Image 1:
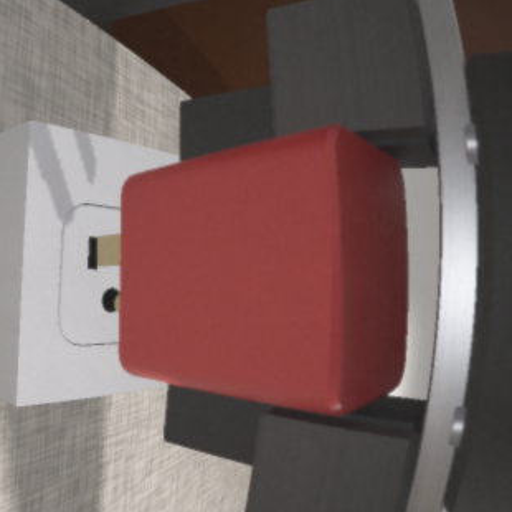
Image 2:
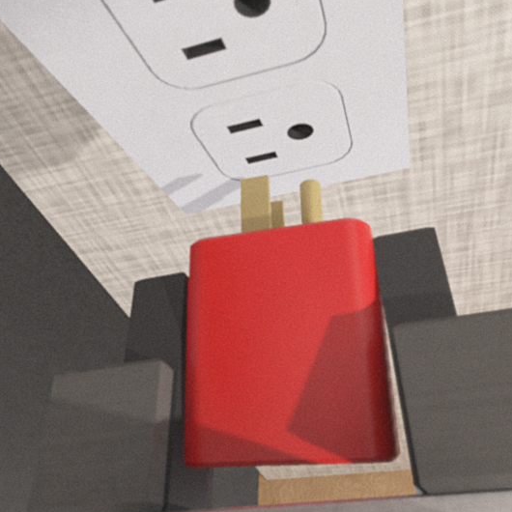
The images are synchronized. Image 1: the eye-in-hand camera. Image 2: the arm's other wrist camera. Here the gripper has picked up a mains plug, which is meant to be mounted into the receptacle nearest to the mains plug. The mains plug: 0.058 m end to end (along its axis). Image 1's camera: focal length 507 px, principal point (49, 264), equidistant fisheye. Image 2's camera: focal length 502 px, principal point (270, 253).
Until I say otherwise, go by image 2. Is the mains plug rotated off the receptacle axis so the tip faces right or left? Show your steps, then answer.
Tip at (284, 187)
50 mm back along its center line: (295, 416)
If it were straight, that would be at (307, 414)
The difference has a component of 12.2 px left
At about 5.23 px/mm, that's 12.2 / 5.23 = 2.3 mm
Its back end leans asin(2.3 / 50) = 3° that way, so its tip points right
Final answer: right
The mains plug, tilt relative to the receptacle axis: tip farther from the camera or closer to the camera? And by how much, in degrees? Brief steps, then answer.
If it were straight, the mains plug would be seen about 59° from end-on
It's seen about 61° from end-on
Its back end leans 61 - 59 = 2° farther from the camera, so its tip points closer to the camera
Final answer: closer, 2°
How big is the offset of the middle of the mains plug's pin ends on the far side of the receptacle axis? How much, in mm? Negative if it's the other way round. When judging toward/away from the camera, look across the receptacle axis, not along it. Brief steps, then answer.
Image 2: tip at (284, 187), receptacle at (275, 137)
Image 1: tip at (122, 276), receptacle at (112, 275)
Let g be the gap along the axis, d the offset away from image 2's camera, and s the offset to the right in image 2
s ≈ 1.0 mm
In image 2 it looks 11.2 mm out along the axis: 0.8 g + 0.6 d = 11.2
In image 1 it looks 2.1 mm out along the axis: 0.64 g - 0.76 d - 0.14 s = 2.1
Solving: g = 9.9 mm, d = 5.4 mm
Final answer: 5.4
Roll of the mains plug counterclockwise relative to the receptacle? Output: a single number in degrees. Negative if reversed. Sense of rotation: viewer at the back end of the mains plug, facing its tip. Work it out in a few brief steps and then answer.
Across its tip, its midline runs from (250, 192) to (319, 181)
Matched to the receptacle, that would run from (250, 192) to (319, 181)
So it's rolled about 0°
Final answer: 0
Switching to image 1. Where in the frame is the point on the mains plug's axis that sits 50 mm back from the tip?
(330, 272)
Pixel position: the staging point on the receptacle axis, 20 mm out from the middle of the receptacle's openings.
(173, 279)
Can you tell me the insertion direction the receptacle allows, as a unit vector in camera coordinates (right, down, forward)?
[-0.54, -0.02, 0.84]
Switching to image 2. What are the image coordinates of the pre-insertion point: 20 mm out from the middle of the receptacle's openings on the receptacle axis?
(282, 215)
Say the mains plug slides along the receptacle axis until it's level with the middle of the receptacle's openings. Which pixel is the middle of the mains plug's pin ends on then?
(280, 151)
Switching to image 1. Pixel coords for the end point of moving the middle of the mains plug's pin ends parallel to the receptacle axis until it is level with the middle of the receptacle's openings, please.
(94, 274)
